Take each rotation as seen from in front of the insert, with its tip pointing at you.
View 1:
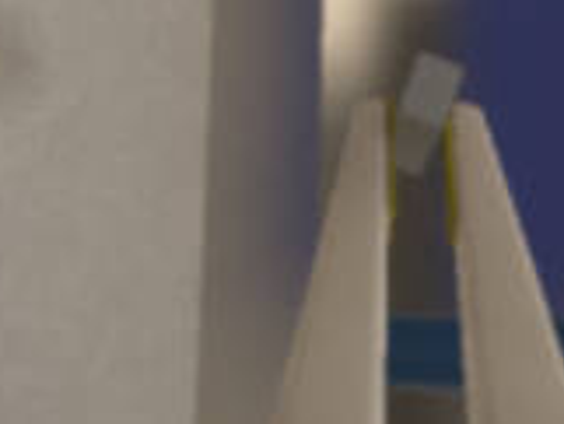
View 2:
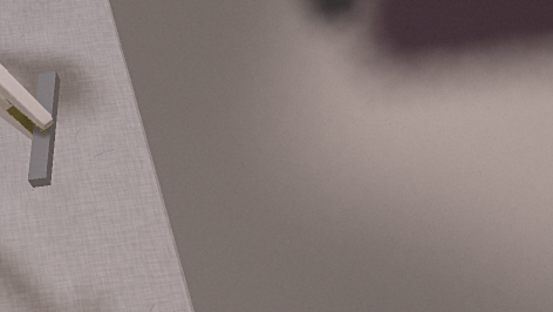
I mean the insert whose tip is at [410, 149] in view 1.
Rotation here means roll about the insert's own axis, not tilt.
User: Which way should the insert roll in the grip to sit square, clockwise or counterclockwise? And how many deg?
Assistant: Clockwise, 18.5 deg
